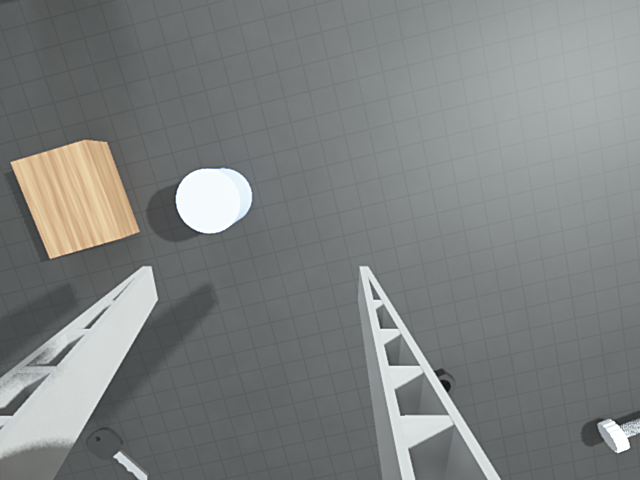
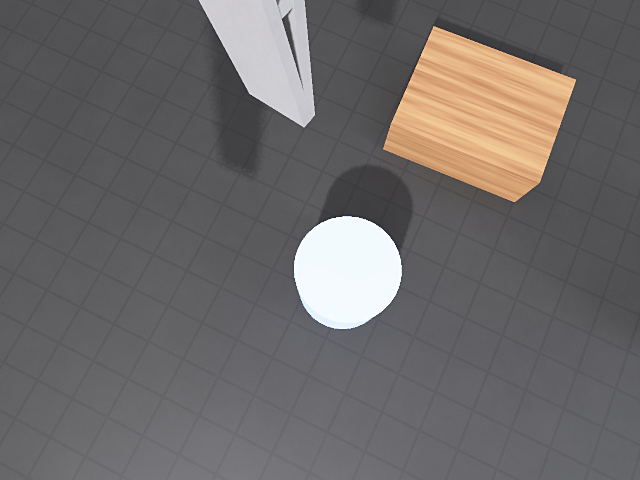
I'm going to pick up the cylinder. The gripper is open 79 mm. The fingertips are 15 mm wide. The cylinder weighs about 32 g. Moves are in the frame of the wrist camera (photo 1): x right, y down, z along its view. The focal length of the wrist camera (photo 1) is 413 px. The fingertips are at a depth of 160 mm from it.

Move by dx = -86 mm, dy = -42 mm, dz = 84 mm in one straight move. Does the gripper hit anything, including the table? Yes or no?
Yes

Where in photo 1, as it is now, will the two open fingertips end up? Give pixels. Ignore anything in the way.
(66, 196) and (200, 196)

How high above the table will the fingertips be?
18 mm

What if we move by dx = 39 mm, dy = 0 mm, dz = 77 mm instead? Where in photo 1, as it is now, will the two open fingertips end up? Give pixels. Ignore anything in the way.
(275, 269) and (413, 269)

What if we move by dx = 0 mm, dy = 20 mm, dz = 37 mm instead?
(186, 315) and (351, 315)

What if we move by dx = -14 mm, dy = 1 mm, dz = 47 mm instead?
(163, 275) and (321, 275)

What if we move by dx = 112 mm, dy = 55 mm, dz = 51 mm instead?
(413, 381) and (568, 381)

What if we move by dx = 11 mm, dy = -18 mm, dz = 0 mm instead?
(183, 236) and (387, 236)

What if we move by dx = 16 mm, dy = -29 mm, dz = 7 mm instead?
(199, 210) and (395, 210)

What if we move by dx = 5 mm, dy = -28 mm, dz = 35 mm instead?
(193, 215) and (361, 215)
